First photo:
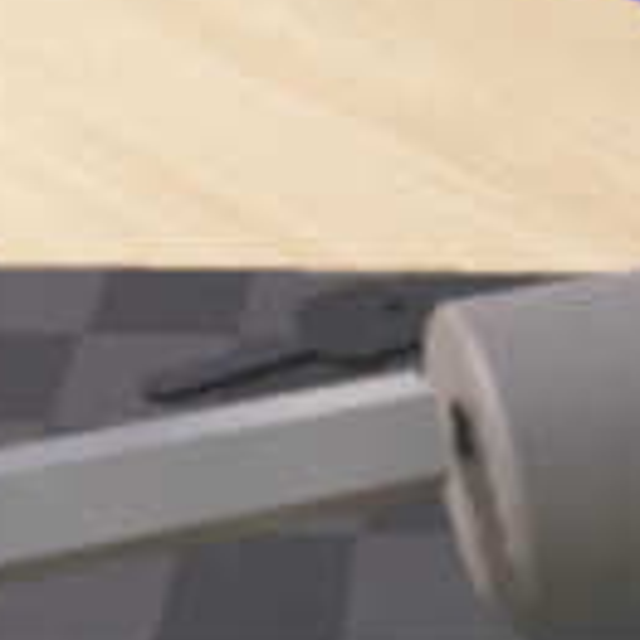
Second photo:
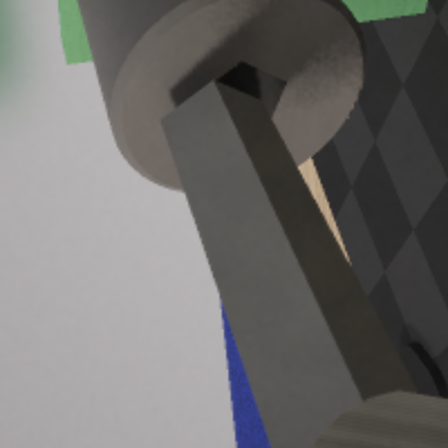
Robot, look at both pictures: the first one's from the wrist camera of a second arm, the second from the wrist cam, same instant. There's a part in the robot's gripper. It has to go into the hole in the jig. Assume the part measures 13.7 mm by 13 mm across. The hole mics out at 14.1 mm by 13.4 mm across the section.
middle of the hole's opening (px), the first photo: (466, 458)
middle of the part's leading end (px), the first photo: (432, 432)
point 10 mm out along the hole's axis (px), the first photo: (380, 477)
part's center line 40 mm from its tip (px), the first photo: (57, 507)
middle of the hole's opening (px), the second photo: (239, 103)
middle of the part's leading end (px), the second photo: (212, 123)
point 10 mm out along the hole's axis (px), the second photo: (261, 146)
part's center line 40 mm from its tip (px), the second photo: (320, 373)
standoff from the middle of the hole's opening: 3.7 mm
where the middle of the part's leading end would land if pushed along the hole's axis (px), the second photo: (205, 107)
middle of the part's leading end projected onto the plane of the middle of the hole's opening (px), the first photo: (465, 425)
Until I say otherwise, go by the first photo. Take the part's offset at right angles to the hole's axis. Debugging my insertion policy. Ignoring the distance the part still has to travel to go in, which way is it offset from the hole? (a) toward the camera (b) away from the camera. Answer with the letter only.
a
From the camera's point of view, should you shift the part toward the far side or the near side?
The far side
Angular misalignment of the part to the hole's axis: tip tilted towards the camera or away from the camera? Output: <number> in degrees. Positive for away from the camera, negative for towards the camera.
0
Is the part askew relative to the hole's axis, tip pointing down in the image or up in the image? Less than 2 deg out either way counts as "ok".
ok
